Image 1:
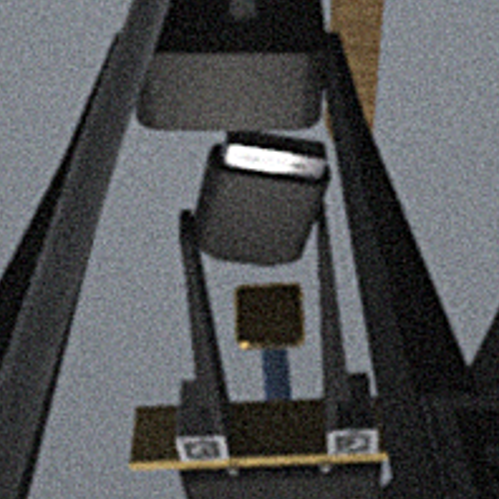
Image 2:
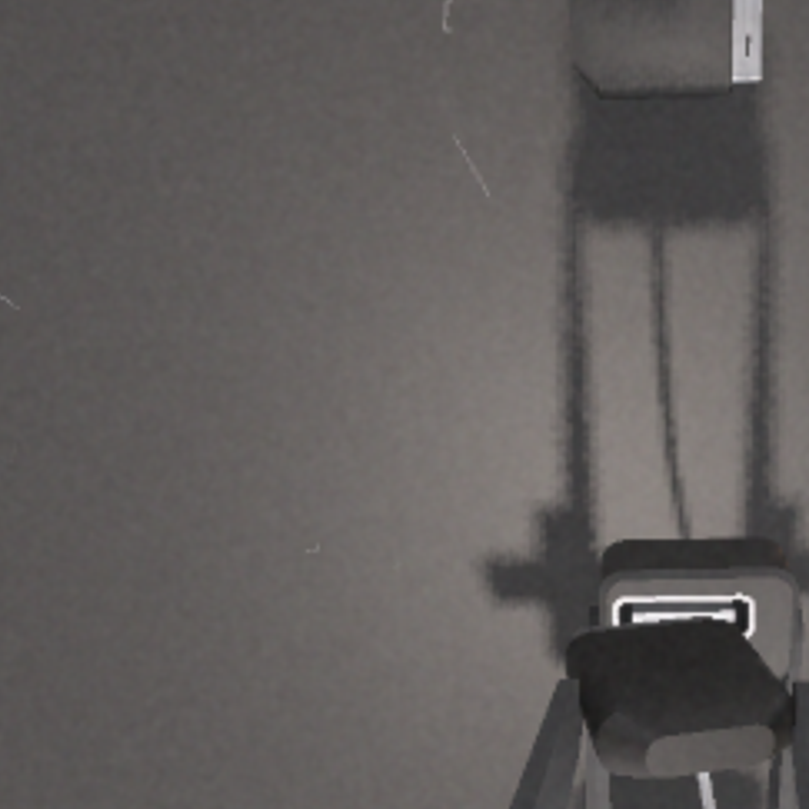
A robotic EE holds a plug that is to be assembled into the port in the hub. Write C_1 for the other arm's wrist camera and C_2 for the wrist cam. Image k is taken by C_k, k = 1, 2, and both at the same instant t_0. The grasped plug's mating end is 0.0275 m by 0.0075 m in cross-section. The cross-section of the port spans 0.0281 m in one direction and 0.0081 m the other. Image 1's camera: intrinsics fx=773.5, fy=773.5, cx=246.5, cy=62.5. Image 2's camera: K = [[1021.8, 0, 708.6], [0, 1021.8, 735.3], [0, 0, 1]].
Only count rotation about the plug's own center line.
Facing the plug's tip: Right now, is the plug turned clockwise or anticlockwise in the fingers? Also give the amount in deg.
0°
